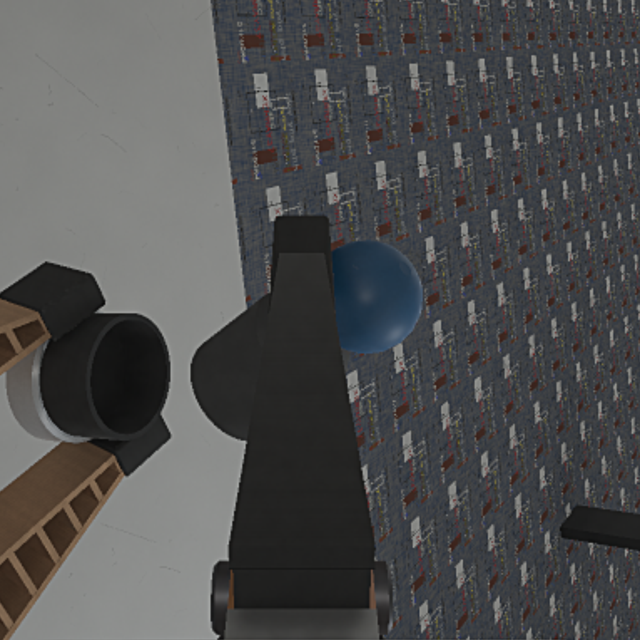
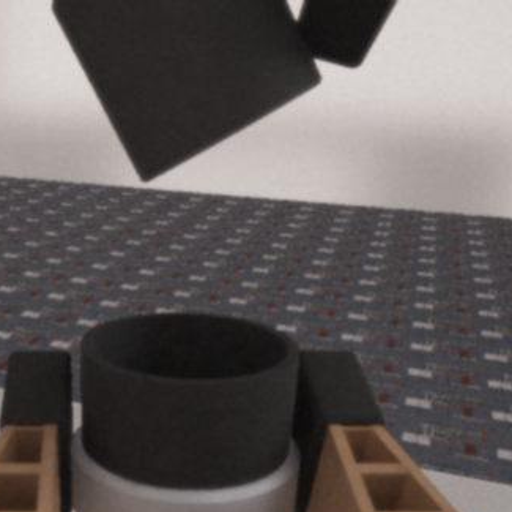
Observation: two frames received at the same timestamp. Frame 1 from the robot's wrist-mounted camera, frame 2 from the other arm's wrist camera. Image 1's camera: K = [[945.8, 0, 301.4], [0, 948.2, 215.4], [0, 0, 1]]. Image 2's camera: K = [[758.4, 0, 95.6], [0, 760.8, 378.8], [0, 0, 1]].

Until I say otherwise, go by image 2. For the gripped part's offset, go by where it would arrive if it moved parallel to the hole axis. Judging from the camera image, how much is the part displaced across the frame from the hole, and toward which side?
3.8 mm toward the right
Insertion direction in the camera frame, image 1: [-0.86, 0.05, 0.51]

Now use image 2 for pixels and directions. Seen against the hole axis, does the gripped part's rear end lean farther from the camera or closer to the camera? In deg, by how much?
Farther, 4°

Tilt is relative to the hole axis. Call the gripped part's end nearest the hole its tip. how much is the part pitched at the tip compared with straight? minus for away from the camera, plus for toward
+4°
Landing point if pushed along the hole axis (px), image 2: [217, 338]
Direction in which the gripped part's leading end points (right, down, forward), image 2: [0.49, 0.85, 0.20]

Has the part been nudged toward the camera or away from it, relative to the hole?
Away from it

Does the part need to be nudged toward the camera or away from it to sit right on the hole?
Toward it
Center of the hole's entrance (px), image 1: [130, 376]

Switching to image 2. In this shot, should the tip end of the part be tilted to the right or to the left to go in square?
It should be tilted to the left.
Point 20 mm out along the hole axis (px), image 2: [195, 188]
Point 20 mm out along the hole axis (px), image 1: [201, 379]
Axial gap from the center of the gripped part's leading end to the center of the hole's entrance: 26.1 mm
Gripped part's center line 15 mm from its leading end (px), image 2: [173, 18]
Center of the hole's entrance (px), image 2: [188, 343]
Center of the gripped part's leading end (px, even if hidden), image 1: [234, 389]
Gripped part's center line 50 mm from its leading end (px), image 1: [395, 275]
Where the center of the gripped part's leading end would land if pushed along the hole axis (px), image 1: [142, 384]
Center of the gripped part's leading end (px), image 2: [230, 135]
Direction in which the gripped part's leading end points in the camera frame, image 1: [-0.64, 0.53, 0.56]

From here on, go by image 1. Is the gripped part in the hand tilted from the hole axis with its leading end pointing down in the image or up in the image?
Down

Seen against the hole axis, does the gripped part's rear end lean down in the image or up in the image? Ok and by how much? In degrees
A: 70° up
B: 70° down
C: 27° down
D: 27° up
D
